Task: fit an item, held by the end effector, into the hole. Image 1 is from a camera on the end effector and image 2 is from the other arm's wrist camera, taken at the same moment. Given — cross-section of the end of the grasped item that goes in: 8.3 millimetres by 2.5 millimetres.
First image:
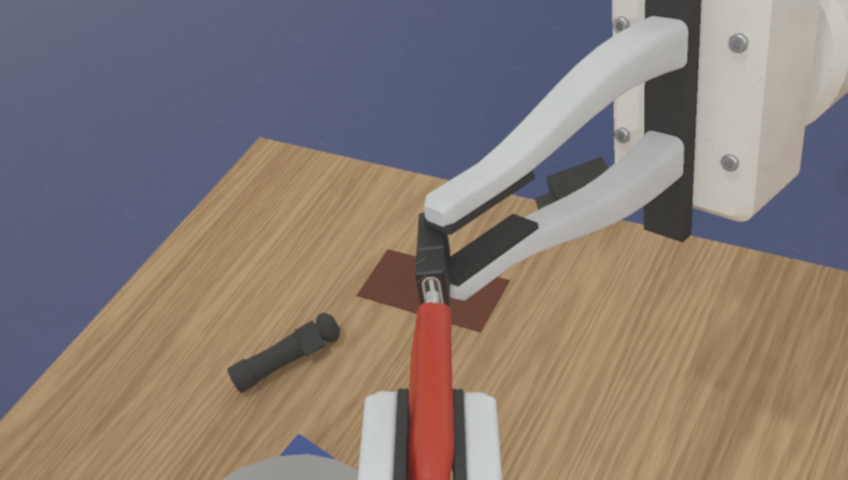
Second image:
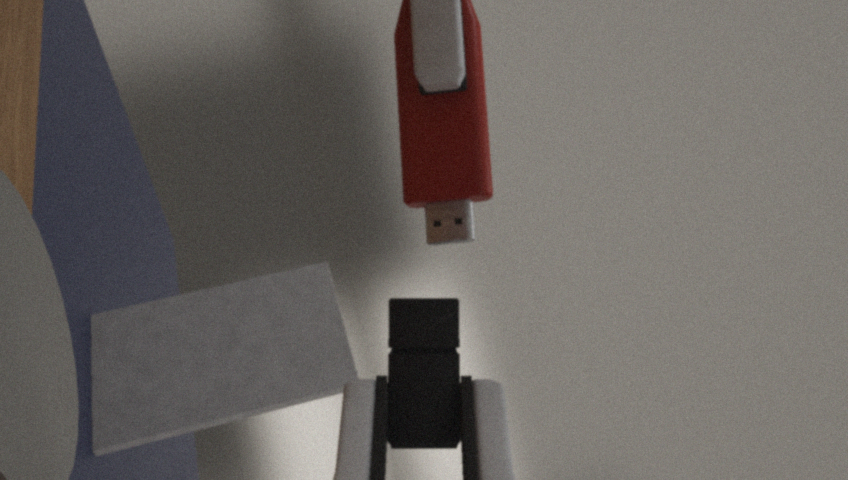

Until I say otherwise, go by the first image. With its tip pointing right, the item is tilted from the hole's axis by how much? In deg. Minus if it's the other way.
-0.9
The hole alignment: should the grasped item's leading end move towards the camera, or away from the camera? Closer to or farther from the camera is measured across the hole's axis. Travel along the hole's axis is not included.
away
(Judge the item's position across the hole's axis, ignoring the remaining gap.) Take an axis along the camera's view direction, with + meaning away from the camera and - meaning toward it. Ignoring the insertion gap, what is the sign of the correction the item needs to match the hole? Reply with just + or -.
+
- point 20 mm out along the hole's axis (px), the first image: (431, 363)
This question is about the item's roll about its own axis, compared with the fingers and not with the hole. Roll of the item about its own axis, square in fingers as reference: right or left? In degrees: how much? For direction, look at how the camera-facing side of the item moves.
7.1° right
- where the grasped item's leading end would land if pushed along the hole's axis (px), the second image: (451, 299)
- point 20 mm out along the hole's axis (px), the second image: (423, 181)
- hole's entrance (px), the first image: (433, 295)
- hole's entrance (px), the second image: (423, 299)
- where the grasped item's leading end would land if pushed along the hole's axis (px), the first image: (431, 277)
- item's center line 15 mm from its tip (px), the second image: (445, 156)
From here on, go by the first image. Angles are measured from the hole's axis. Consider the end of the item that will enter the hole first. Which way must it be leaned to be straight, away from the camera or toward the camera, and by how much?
Away from the camera, 3.3°
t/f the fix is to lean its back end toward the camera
true
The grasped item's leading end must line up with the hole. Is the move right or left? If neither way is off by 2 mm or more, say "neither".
neither
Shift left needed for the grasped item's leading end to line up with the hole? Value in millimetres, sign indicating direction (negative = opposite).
-0.4
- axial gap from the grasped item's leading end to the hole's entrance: 9.4 mm
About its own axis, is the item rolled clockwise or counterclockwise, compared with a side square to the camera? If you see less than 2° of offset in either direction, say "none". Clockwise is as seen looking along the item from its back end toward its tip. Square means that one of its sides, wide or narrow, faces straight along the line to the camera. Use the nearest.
clockwise
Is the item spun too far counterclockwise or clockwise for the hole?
Clockwise
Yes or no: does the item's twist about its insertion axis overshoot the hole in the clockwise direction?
Yes
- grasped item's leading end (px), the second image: (450, 243)
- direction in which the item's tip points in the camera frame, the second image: [0.06, 0.99, -0.15]
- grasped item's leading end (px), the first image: (430, 306)
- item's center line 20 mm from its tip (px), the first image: (430, 385)
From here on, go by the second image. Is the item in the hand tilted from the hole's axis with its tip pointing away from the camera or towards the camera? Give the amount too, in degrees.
0.5° away
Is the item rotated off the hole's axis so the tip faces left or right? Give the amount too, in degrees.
3.4° right
